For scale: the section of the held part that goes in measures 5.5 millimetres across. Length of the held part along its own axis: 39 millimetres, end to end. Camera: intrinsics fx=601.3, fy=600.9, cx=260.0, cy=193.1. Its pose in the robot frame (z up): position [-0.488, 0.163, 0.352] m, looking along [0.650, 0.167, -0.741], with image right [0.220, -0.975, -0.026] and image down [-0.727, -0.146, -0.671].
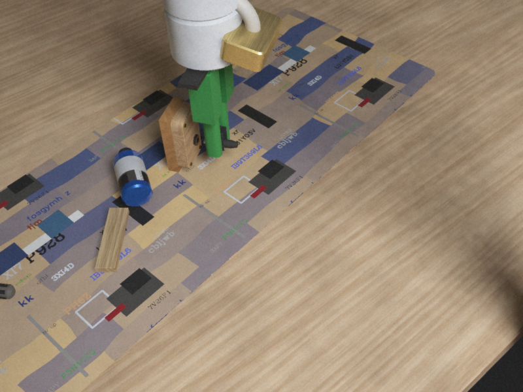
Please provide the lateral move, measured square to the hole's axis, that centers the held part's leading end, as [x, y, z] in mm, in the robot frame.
[-0.6, 0.0, 0.0]

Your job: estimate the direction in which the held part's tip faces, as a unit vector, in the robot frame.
[-0.03, 1.00, 0.00]

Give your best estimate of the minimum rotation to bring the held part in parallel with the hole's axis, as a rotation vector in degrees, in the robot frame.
[0, 0, -6]

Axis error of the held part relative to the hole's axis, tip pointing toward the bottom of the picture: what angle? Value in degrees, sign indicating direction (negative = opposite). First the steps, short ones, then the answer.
Tip at (203, 141)
30 mm back along its center line: (229, 144)
If it were straight, that would be at (228, 145)
The difference has a component of 2.1 px toward the top of the picture
At about 0.9 px/mm, that's 2.1 / 0.9 = 2.3 mm
Its back end leans asin(2.3 / 30) = 4° that way, so its tip points toward the bottom of the picture
Answer: +4

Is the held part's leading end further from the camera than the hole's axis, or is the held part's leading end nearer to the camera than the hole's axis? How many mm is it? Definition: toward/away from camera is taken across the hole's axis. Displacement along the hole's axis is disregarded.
Hard to tell from this view: probably between 4.0 mm nearer and 10.0 mm further. I'd look again from closer, or from another side.

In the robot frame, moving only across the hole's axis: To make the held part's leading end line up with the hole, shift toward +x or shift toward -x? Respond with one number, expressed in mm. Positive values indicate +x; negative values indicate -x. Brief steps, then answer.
Move toward the bottom of the picture ≈ 0.4 mm, along [-0.71, 0.06, -0.70]
Move further from the camera ≈ -0.4 mm, along [0.70, -0.06, -0.71]
x: 0.4 × -0.71 + -0.4 × 0.7 = -0.6 mm
Answer: -0.6

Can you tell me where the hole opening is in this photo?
(197, 140)

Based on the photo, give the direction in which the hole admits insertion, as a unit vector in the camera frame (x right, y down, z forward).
[-0.95, -0.20, 0.22]

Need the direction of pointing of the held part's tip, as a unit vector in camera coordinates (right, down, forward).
[-0.98, -0.12, 0.15]

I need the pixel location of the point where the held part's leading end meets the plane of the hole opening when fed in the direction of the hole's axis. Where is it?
(197, 139)

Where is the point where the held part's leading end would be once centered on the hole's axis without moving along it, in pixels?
(203, 141)
